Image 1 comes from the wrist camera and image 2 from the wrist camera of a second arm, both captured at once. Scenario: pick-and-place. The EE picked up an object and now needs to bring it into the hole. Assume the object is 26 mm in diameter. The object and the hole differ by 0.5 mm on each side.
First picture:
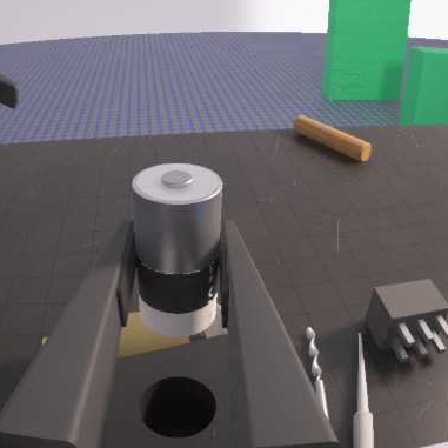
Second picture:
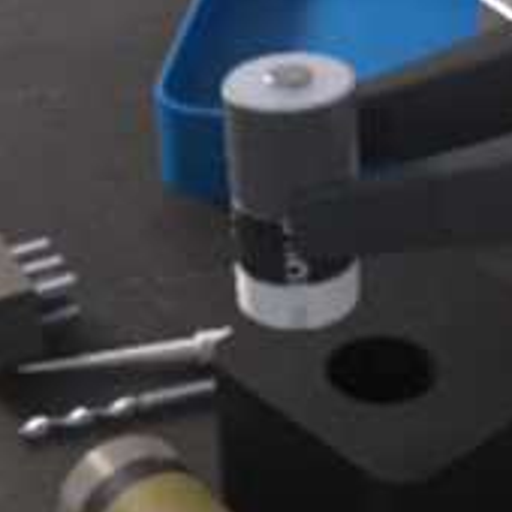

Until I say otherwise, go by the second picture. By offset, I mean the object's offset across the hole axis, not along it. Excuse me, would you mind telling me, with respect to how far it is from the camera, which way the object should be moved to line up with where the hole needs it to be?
Farther from the camera

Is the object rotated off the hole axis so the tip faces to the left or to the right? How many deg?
Right, 2.0 degrees

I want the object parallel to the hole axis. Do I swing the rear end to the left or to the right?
Right

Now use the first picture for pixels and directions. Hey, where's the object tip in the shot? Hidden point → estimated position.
[177, 311]

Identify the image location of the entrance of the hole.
[177, 406]

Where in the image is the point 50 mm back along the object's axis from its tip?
[177, 181]

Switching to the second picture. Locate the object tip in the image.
[298, 295]

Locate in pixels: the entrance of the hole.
[381, 368]

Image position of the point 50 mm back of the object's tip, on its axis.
[289, 79]

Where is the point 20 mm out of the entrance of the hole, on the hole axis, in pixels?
[385, 299]

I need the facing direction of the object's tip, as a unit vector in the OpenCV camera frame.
[0.09, 0.76, 0.65]

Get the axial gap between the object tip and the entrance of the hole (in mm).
27 mm

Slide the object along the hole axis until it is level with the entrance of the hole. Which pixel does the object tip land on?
[298, 391]

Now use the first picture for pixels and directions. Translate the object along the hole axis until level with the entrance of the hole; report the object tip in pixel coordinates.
[180, 360]
